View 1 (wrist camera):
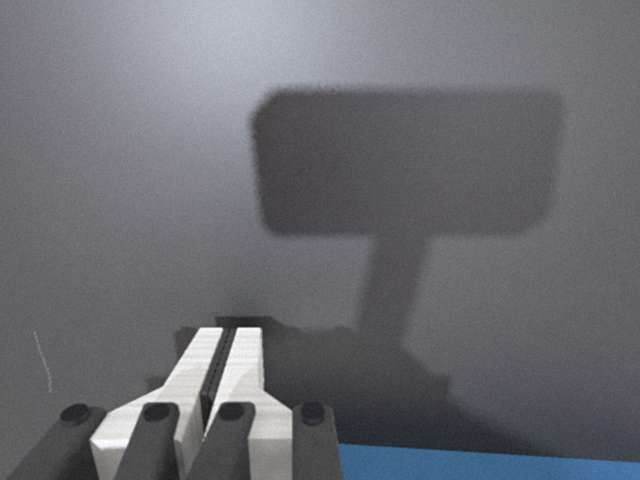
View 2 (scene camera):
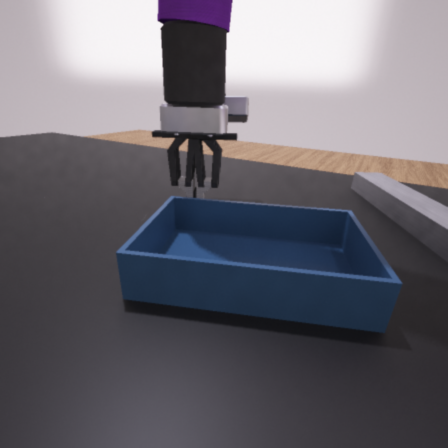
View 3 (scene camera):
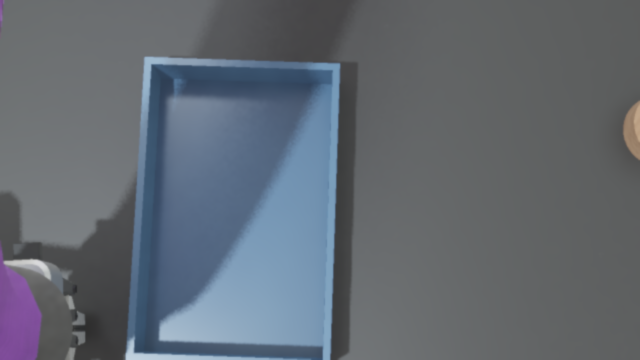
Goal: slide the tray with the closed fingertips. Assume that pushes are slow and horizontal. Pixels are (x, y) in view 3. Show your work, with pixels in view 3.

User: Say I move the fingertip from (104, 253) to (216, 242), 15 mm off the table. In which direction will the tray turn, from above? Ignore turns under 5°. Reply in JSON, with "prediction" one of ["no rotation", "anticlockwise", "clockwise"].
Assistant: Center of mass: (238, 213)
Looking along the push, its line passes 16 mm right of the center of mass.
Pushing on the right turns it counterclockwise.
Answer: {"prediction": "anticlockwise"}
